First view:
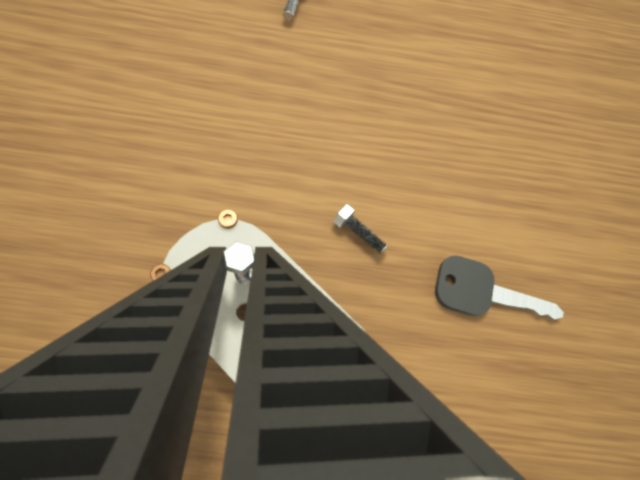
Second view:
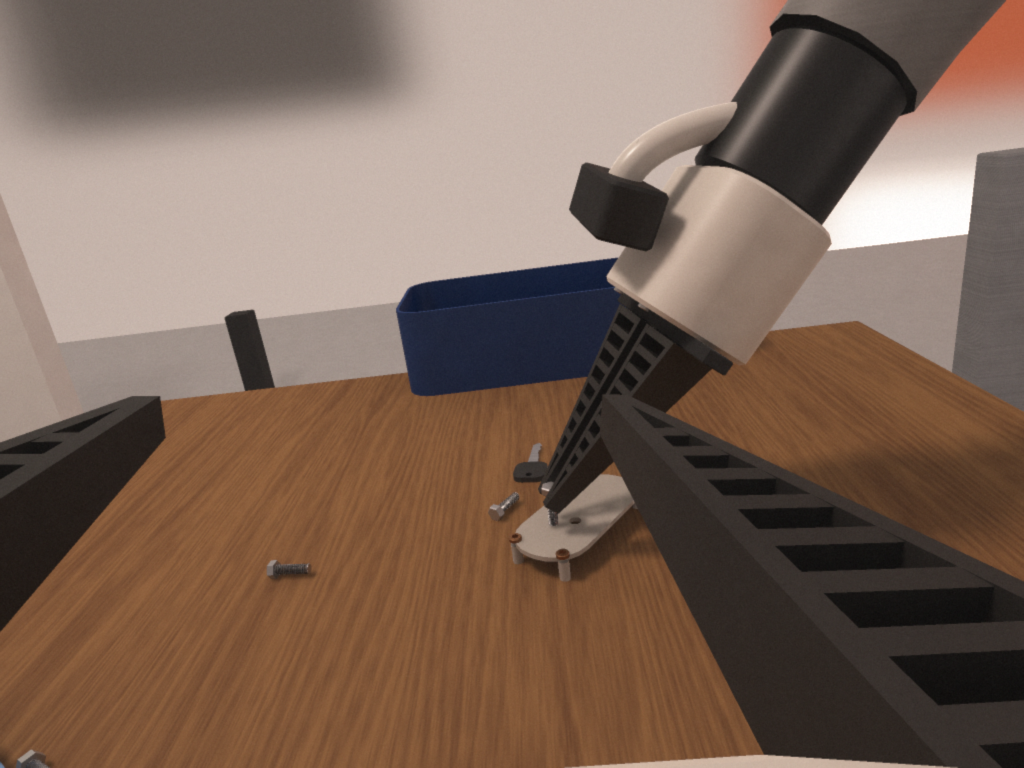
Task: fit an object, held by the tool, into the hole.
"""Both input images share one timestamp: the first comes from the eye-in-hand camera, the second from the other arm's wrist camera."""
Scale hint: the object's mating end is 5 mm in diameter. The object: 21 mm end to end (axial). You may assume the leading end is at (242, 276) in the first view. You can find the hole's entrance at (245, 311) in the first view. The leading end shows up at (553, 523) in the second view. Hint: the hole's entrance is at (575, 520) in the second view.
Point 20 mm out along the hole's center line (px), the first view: (241, 296)
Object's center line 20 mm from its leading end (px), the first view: (239, 257)
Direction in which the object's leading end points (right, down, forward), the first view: [-0.12, 0.34, 0.93]
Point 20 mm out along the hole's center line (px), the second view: (571, 484)
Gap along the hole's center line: 1 mm
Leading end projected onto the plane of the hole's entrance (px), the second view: (554, 526)
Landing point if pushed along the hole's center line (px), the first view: (243, 277)
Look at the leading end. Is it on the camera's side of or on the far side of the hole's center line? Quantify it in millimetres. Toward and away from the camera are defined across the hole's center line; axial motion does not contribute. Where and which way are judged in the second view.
Camera's side, 3 mm
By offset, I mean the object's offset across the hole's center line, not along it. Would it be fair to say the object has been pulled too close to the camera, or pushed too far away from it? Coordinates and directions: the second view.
pulled
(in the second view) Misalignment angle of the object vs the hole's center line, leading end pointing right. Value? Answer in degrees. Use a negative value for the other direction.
-1
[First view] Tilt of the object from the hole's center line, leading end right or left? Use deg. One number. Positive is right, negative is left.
-1
